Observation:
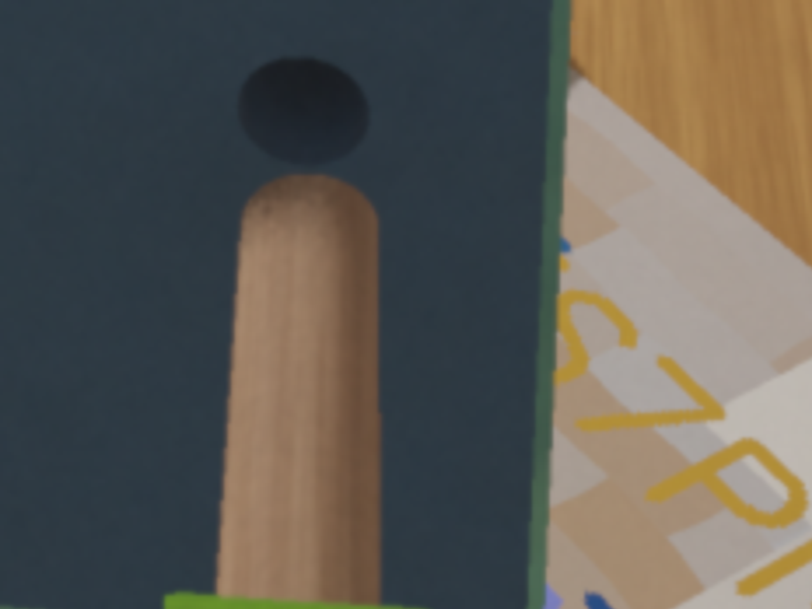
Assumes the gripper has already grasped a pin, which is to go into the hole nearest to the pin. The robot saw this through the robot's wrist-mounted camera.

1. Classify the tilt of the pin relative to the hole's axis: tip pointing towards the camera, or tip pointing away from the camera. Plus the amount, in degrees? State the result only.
Towards, 4°

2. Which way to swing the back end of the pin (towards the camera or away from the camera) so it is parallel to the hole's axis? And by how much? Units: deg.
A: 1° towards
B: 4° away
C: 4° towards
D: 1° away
C

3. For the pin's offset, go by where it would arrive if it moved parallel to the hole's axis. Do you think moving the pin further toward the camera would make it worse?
No

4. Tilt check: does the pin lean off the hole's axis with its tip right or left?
Left

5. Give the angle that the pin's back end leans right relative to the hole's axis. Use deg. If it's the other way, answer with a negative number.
4

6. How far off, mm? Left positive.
-1.4 mm

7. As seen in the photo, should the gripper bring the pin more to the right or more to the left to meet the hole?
It should bring it more to the left.
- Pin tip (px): (309, 225)
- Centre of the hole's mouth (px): (303, 111)
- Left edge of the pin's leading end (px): (242, 217)
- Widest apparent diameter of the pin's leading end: 136 px
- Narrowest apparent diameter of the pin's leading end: 101 px
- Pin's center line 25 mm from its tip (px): (298, 590)
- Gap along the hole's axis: 8.9 mm
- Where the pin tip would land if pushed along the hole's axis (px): (322, 130)
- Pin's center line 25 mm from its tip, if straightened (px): (266, 563)
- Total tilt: 5°
